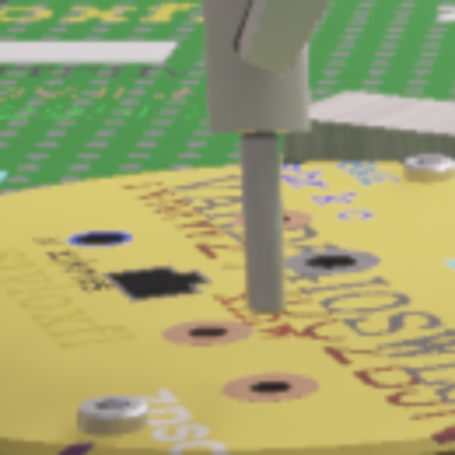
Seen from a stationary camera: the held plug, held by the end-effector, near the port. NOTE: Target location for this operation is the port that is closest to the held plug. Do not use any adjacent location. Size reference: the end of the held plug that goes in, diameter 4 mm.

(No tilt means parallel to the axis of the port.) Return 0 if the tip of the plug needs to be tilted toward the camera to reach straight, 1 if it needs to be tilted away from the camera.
1
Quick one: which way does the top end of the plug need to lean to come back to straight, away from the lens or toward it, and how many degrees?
Toward the lens, 13°
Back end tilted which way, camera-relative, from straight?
Away from the camera.
